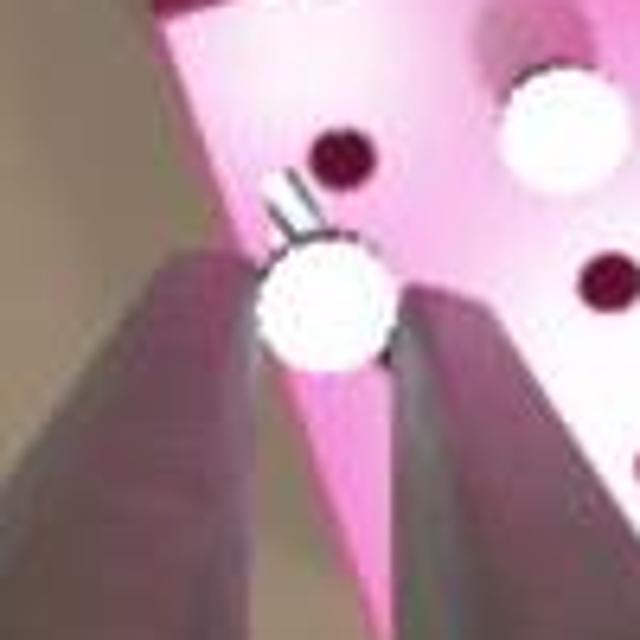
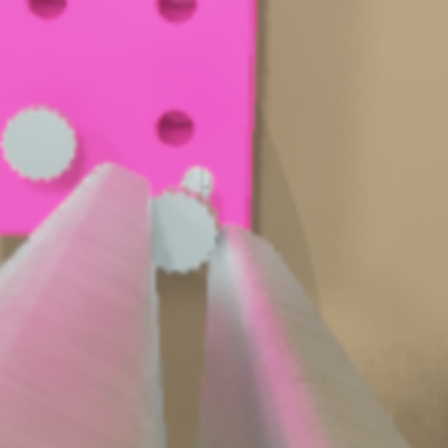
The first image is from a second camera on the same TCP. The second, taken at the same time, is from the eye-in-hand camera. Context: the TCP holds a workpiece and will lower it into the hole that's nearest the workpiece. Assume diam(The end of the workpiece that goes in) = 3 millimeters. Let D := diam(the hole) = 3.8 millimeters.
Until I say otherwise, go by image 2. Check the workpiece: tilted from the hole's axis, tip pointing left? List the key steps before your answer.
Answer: Tip at (198, 181)
10 mm back along its center line: (184, 212)
If it were straight, that would be at (193, 216)
The difference has a component of 9.2 px left
At about 11.22 px/mm, that's 9.2 / 11.22 = 0.8 mm
Its tail end leans asin(0.8 / 10) = 5° that way, so its tip points right
So: No

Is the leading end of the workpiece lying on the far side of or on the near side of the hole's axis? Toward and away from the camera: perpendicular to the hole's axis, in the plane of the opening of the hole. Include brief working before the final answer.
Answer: Image 2: tip at (198, 181), hole at (175, 130)
Image 1: tip at (289, 191), hole at (341, 159)
Let g be the gap along the axis, d the offset away from image 2's camera, and s the offset to the right in image 2
s ≈ 3.2 mm
In image 2 it looks 4.3 mm out along the axis: 0.28 g + 0.96 d - 0.03 s = 4.3
In image 1 it looks 1.3 mm out along the axis: 0.36 g - 0.93 d - 0.02 s = 1.3
Solving: g = 8.9 mm, d = 2.0 mm
So: Far side

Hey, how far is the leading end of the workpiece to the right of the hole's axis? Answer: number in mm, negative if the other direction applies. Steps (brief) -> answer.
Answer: Tip at (198, 181), hole at (175, 130)
Gap along the axis ≈ 8.7 mm
Pushed straight in, it lands at (203, 155)
Its miss has a component of 32.0 px right
Scale that way ≈ 9.95 px/mm
Offset = 32.0 / 9.95 = 3.2 mm
So: 3.2

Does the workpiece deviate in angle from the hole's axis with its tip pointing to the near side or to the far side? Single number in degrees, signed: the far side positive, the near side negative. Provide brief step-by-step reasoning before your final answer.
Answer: Tip at (198, 181)
10 mm back along its center line: (184, 212)
If it were straight, that would be at (193, 216)
The difference has a component of 1.9 px to the near side
At about 10.59 px/mm, that's 1.9 / 10.59 = 0.2 mm
Its tail end leans asin(0.2 / 10) = 1° that way, so its tip points to the far side
So: 1
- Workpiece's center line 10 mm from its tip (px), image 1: (313, 261)
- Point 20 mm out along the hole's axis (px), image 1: (365, 296)
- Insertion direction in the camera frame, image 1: [-0.04, -0.33, 0.94]
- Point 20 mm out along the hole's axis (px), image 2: (160, 193)
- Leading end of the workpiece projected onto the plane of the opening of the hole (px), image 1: (282, 136)
